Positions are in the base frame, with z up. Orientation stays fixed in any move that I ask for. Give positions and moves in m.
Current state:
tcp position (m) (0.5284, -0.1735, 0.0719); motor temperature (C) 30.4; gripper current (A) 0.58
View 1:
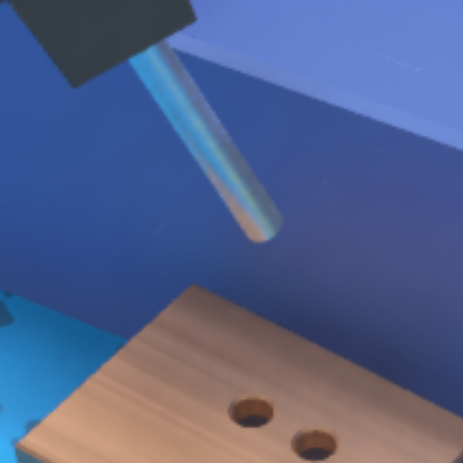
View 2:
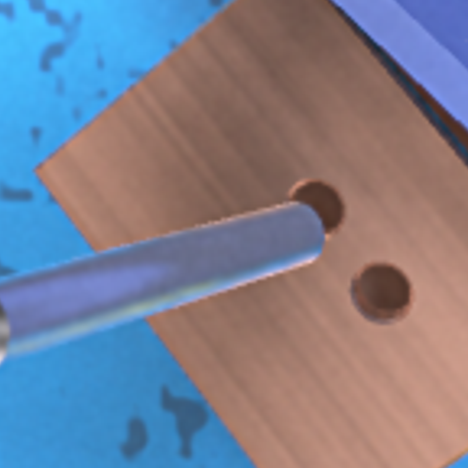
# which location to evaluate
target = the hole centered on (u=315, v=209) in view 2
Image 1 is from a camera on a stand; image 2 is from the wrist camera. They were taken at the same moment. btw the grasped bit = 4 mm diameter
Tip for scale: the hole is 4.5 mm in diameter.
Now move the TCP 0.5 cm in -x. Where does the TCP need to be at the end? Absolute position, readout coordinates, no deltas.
(0.5234, -0.1735, 0.0719)
